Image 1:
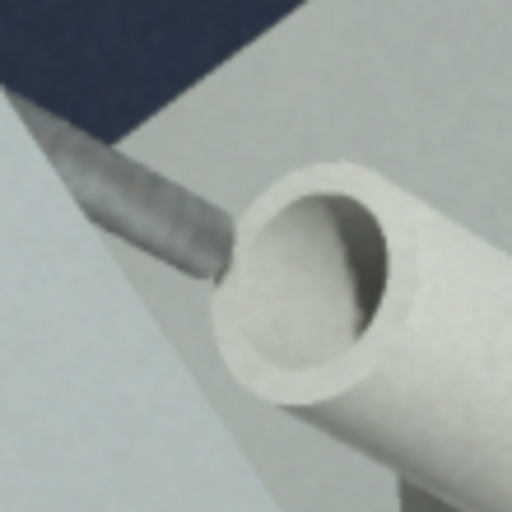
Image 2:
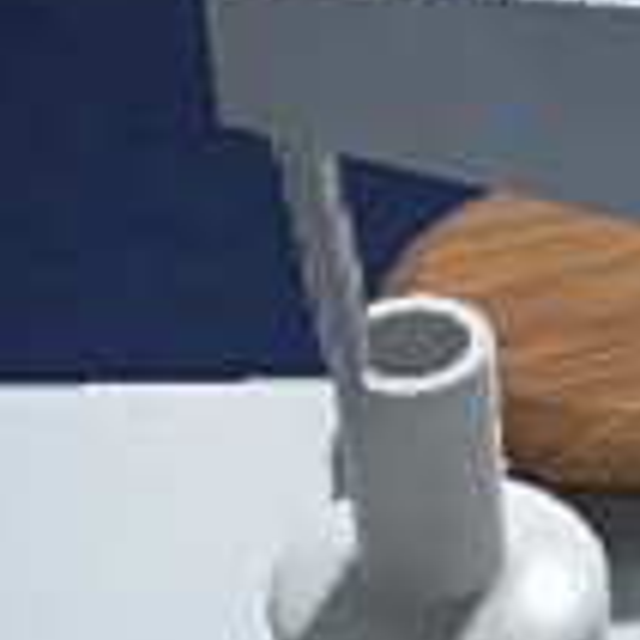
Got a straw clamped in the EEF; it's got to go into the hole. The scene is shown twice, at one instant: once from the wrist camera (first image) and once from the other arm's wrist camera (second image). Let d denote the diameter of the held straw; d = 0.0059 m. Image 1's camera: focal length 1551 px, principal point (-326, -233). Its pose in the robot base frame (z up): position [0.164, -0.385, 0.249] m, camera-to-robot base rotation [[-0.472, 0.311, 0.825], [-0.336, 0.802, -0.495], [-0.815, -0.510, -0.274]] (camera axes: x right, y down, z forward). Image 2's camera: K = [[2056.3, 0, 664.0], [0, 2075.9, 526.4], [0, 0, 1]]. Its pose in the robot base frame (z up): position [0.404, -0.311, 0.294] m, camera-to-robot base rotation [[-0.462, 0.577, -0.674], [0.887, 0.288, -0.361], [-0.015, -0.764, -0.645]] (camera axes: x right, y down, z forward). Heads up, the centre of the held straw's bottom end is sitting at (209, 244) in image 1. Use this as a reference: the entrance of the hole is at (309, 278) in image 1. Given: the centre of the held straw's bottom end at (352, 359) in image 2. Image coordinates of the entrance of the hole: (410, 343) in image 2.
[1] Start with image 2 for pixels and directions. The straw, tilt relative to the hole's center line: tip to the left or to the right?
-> right
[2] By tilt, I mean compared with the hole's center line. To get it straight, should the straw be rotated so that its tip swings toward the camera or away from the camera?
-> Toward the camera
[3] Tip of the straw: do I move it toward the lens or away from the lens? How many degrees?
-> Toward the lens, 4°
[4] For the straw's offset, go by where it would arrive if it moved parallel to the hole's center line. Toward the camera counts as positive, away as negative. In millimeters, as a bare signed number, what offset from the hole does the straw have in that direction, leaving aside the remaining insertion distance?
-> 5.1
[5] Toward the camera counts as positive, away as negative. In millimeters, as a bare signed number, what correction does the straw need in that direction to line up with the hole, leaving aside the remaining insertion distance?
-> -5.1
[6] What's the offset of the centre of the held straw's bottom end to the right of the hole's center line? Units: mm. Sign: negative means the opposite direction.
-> -6.6
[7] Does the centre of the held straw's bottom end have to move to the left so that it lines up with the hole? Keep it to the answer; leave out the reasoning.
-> no
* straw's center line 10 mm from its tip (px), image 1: (108, 188)
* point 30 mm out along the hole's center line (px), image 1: (3, 96)
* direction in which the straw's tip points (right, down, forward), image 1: [0.85, 0.49, 0.19]
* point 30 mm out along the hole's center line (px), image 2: (383, 104)
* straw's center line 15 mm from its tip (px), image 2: (327, 249)
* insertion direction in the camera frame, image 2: [0.01, 0.76, 0.65]
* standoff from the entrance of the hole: 2.3 mm
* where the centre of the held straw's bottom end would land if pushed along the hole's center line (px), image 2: (354, 376)
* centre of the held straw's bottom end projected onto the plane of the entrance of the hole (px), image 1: (230, 256)
